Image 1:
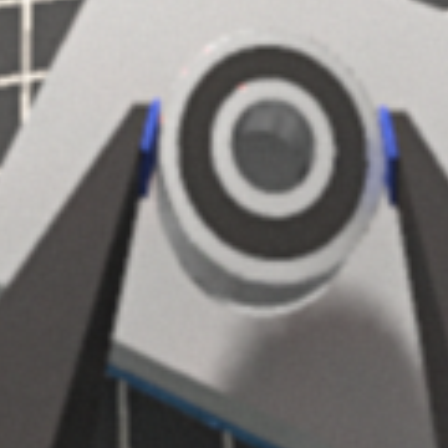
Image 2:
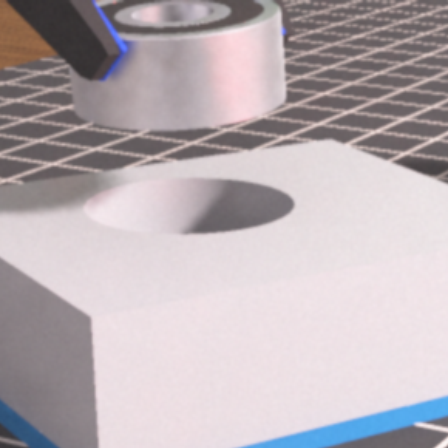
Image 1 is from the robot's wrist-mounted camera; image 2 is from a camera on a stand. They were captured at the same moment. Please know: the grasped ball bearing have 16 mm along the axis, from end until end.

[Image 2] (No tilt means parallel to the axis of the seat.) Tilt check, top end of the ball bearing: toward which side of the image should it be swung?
Right
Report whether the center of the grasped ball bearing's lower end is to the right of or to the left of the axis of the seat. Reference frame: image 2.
left
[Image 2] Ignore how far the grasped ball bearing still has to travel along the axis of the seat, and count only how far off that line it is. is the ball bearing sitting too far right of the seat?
no
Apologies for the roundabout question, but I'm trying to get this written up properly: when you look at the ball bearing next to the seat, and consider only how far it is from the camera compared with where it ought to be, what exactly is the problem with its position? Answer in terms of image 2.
It's too far from the camera
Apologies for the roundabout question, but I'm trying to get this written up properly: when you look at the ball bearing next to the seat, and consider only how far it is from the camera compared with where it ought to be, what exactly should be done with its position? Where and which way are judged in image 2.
Move it closer to the camera
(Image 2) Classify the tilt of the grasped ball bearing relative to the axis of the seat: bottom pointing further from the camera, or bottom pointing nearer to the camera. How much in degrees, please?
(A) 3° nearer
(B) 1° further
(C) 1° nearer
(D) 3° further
D
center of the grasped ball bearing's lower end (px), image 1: [261, 175]
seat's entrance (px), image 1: [261, 192]
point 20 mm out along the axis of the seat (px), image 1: [267, 157]
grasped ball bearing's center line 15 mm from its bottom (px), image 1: [272, 146]
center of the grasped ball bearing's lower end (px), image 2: [180, 100]
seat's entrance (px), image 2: [190, 204]
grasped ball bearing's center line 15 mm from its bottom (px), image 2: [173, 18]
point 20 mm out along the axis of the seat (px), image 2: [186, 97]
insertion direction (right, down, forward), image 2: [-0.02, 0.93, 0.36]
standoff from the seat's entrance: 19 mm
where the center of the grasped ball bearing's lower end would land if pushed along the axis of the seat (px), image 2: [184, 201]
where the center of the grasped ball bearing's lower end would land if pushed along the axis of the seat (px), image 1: [255, 207]
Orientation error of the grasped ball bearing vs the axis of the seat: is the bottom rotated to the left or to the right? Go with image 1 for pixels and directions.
left
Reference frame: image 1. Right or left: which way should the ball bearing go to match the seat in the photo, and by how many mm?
Right, 1 mm
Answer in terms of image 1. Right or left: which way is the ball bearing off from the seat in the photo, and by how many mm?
Left, 1 mm
